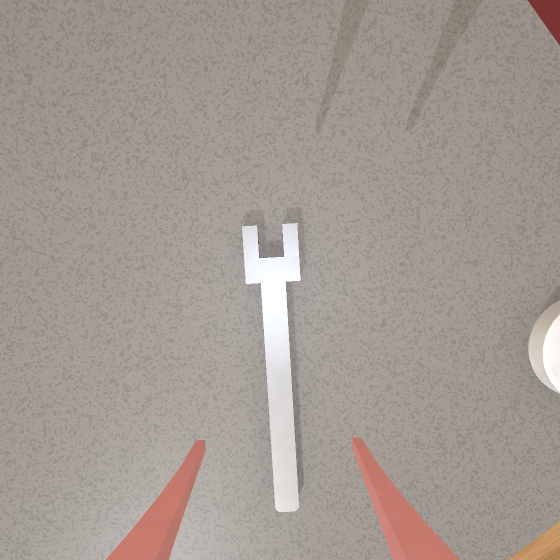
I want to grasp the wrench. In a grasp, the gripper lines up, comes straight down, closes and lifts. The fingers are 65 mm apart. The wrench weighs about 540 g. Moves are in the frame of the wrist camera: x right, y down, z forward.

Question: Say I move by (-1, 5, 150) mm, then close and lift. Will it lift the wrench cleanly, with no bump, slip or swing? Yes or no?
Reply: Yes

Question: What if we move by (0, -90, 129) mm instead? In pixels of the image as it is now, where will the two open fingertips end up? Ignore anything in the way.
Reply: (238, 259) and (319, 258)

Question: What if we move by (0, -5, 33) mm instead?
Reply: (218, 407) and (339, 405)

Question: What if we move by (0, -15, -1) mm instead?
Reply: (205, 411) and (352, 409)

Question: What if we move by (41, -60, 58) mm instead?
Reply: (292, 302) and (399, 300)
